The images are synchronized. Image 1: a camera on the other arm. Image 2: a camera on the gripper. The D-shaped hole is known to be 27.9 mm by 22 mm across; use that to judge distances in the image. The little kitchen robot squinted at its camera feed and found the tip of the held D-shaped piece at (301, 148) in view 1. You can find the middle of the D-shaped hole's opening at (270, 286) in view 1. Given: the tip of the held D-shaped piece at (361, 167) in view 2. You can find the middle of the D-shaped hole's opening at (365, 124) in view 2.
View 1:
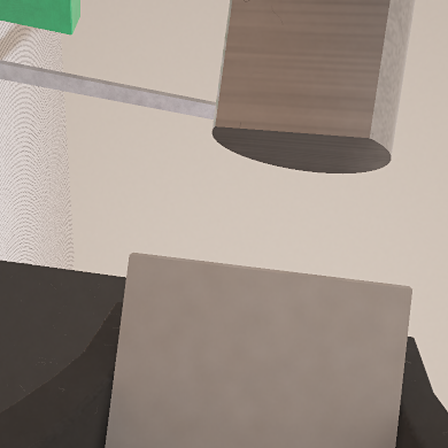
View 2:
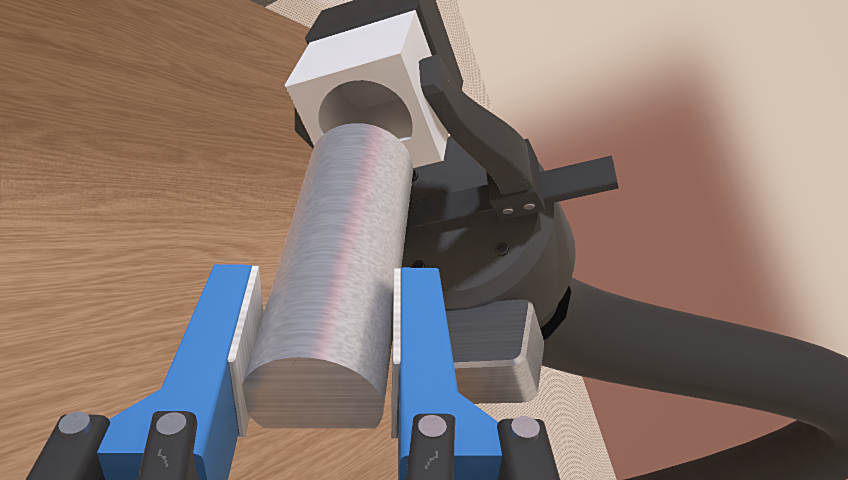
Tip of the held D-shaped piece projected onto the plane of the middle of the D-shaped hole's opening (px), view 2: (374, 128)
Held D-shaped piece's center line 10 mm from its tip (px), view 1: (310, 83)
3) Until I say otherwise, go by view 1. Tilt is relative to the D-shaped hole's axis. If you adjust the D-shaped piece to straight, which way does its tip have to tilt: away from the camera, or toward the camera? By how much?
Toward the camera, 5 degrees
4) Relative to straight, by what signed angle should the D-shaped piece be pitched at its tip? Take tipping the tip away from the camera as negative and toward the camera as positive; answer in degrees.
+5°
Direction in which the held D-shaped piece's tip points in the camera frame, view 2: [0.06, -0.66, 0.75]
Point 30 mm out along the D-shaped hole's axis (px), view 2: (345, 179)
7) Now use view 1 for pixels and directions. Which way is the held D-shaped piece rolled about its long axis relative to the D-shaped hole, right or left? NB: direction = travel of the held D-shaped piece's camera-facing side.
Left
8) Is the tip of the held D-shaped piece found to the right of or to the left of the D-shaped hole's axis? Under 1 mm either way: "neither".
Right
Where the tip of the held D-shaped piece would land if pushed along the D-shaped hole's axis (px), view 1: (285, 286)
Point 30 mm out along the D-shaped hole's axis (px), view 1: (292, 98)
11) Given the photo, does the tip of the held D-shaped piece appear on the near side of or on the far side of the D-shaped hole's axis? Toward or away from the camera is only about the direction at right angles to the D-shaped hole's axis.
Near side
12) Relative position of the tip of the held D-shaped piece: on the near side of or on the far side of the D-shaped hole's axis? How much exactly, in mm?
Near side, 2 mm
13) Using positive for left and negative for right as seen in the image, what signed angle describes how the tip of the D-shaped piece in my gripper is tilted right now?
2°
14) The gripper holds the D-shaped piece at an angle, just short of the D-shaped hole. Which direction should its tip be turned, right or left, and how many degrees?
Right, 2 degrees
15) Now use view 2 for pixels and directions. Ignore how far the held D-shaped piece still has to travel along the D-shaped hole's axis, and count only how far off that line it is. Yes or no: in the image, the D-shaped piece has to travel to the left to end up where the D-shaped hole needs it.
Yes
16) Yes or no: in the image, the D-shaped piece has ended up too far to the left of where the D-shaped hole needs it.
No
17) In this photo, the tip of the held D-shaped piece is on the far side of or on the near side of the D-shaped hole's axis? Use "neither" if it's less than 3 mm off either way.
neither
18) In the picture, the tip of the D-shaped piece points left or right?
left
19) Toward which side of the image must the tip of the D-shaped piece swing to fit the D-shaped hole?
Right
